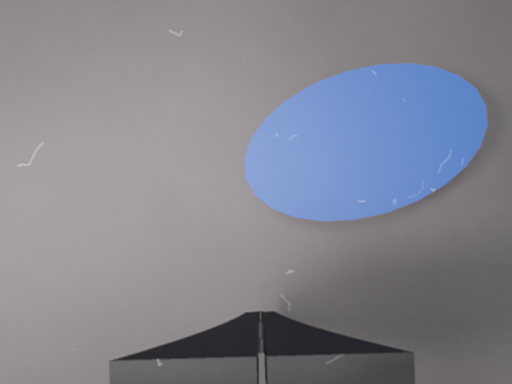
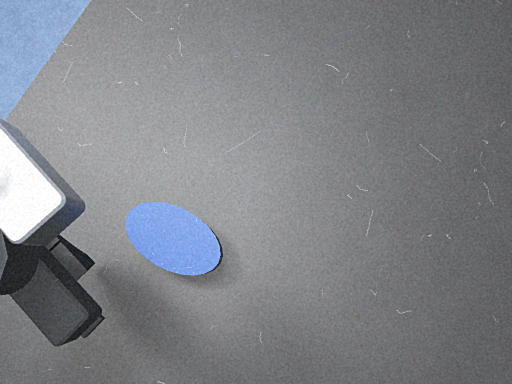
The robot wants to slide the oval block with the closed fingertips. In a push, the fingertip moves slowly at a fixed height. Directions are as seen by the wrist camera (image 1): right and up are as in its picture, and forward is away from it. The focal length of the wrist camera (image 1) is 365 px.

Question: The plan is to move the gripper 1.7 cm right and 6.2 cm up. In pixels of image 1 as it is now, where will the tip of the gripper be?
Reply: [300, 178]

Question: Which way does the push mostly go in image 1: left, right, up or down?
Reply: up

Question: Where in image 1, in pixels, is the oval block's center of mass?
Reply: [357, 146]

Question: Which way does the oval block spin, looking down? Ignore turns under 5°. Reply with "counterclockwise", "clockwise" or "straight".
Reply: clockwise

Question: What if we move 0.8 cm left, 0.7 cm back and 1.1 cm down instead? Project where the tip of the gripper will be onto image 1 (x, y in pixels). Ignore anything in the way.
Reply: [239, 356]
